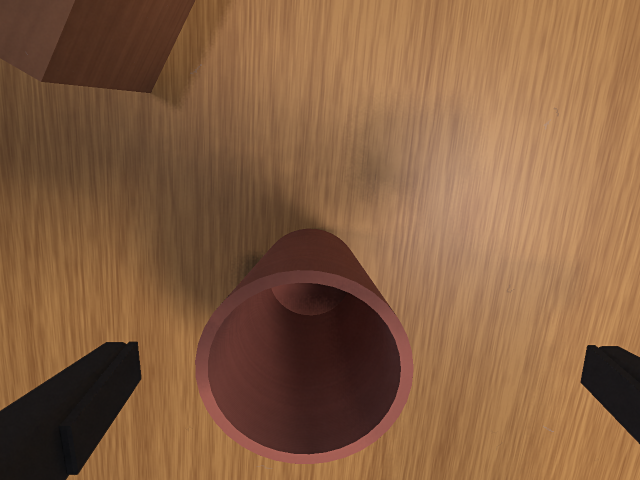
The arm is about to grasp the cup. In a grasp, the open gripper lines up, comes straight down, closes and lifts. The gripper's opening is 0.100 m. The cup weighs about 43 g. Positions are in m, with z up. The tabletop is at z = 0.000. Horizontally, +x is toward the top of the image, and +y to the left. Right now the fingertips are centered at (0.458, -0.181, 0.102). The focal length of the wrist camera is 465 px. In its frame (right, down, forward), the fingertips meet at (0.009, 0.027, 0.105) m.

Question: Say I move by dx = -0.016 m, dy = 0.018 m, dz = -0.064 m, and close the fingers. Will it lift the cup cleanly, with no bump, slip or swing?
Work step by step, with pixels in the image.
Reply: Open fingertips: (161, 307) and (432, 310)
Their height above the table: 0.037 m
Way in: clear.
The fingers overlap it by 0.043 m from their tips.
Width at the pads: 0.056 m
Once gripped, the pads press on it head-on.
Weight: about 43 g
Center of mass: (308, 311), 0.002 m horizontally from the middle of where it's gripped
The pads can hold that.
Answer: Yes.

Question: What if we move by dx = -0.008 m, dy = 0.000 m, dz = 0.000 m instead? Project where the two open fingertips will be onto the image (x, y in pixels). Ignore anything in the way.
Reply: (143, 389) and (577, 392)

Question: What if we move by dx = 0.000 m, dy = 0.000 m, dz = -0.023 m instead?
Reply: (171, 316) and (536, 319)

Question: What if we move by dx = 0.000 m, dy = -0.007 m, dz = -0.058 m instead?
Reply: (221, 273) and (510, 275)

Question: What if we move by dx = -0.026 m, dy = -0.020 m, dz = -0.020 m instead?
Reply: (248, 405) and (601, 408)
